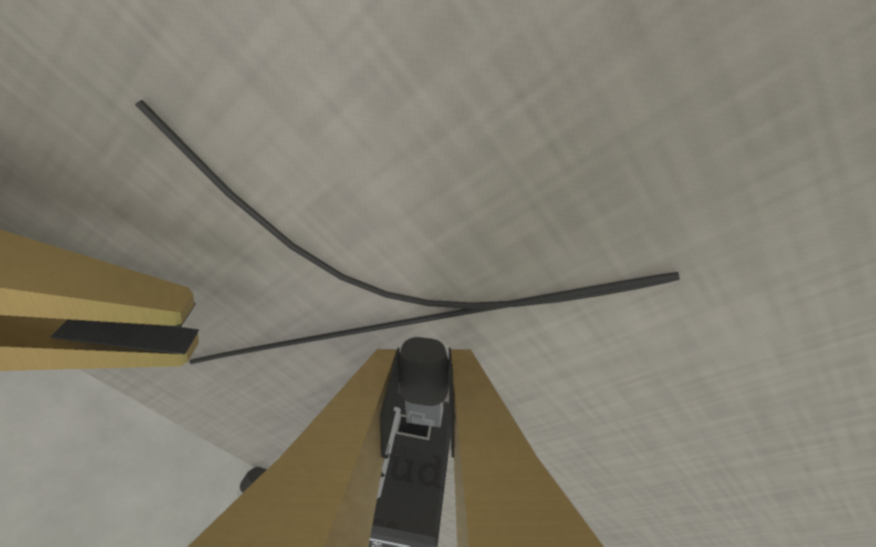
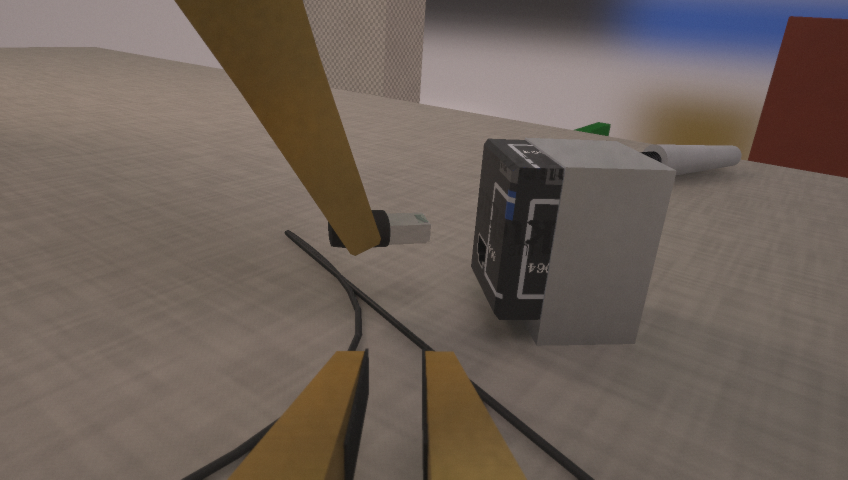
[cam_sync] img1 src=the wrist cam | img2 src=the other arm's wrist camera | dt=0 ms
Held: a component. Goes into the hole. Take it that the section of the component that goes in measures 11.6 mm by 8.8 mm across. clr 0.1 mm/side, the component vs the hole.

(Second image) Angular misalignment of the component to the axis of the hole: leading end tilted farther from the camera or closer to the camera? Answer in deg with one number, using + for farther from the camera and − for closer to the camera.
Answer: 7
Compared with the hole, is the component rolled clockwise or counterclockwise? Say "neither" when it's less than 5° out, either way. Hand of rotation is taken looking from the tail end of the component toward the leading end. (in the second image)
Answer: neither
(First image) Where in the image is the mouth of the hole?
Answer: x=414, y=426
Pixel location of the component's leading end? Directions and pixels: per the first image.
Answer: x=425, y=416
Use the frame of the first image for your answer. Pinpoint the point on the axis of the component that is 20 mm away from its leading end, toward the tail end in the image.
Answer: x=424, y=381
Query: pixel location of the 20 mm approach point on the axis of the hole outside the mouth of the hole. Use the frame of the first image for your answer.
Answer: x=419, y=397
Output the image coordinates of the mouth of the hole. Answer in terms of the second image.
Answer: x=481, y=249
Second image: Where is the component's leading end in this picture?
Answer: x=426, y=226
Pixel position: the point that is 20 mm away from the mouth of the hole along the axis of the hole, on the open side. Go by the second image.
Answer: x=428, y=248
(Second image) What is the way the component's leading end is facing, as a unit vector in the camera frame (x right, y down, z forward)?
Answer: [0.96, -0.04, 0.26]
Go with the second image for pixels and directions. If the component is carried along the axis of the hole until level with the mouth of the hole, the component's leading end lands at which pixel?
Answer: x=481, y=227
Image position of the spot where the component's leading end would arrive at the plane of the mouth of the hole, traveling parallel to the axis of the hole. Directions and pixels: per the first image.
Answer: x=419, y=446
